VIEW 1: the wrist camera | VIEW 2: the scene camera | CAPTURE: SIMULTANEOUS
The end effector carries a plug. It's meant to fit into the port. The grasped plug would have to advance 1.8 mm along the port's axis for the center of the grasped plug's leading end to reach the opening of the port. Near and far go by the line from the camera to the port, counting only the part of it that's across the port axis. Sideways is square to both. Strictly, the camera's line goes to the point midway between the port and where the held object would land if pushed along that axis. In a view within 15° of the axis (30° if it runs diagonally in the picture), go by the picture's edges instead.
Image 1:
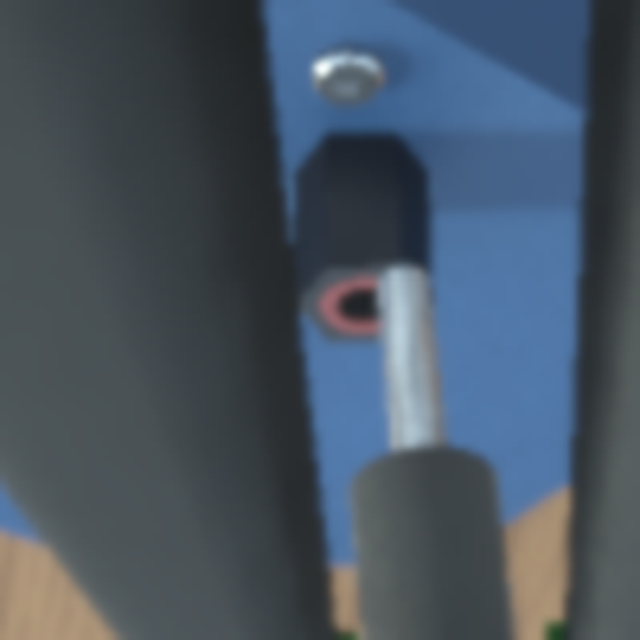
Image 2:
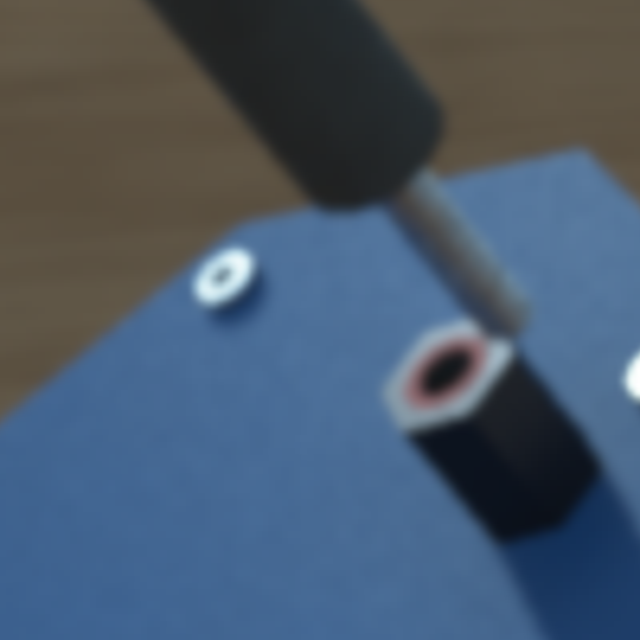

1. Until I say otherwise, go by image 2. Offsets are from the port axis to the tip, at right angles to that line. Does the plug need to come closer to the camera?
No.
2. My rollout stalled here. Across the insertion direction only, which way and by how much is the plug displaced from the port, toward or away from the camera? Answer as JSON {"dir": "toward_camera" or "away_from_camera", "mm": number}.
{"dir": "toward_camera", "mm": 3.3}
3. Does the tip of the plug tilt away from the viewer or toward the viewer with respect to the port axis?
Away
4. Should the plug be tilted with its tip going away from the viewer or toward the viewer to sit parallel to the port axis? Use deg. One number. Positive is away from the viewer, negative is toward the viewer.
-3
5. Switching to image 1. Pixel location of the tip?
(403, 277)
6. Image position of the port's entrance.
(364, 305)
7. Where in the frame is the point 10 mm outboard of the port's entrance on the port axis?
(367, 416)
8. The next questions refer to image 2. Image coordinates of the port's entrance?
(446, 372)
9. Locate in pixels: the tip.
(512, 326)
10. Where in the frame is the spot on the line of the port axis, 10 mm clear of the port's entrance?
(368, 275)
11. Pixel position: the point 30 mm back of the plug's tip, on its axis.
(276, 28)
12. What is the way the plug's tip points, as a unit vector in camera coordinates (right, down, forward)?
[0.48, 0.61, 0.63]
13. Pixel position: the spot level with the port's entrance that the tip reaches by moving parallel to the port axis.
(526, 343)
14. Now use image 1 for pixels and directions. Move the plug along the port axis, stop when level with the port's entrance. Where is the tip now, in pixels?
(402, 257)
